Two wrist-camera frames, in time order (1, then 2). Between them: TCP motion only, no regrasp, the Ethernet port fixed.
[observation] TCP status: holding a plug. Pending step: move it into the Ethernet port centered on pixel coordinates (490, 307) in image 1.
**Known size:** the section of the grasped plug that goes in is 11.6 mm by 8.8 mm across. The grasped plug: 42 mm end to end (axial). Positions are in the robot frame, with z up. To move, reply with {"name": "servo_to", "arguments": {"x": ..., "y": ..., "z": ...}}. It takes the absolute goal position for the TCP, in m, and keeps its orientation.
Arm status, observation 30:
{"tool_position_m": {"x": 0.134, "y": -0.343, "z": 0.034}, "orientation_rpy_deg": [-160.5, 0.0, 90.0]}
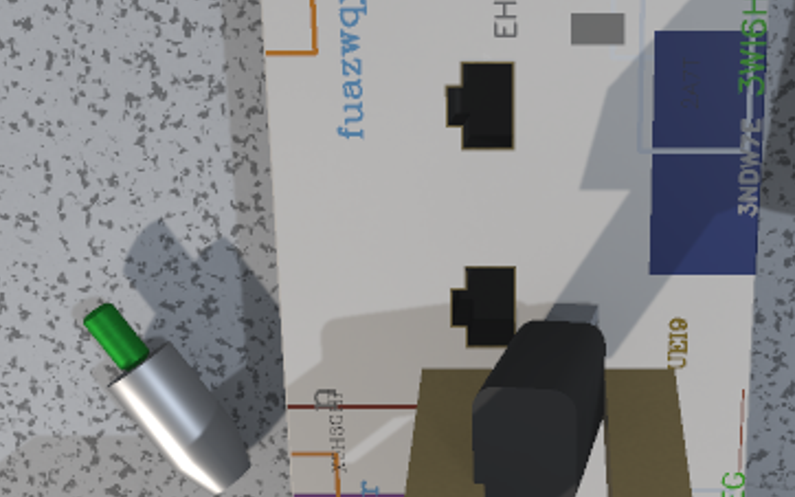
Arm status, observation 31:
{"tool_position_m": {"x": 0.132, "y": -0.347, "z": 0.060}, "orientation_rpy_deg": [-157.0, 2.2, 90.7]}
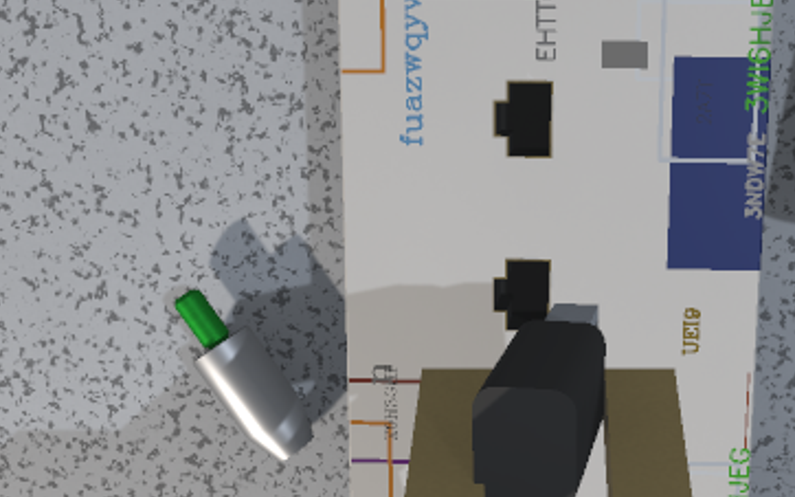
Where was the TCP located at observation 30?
{"x": 0.134, "y": -0.343, "z": 0.034}
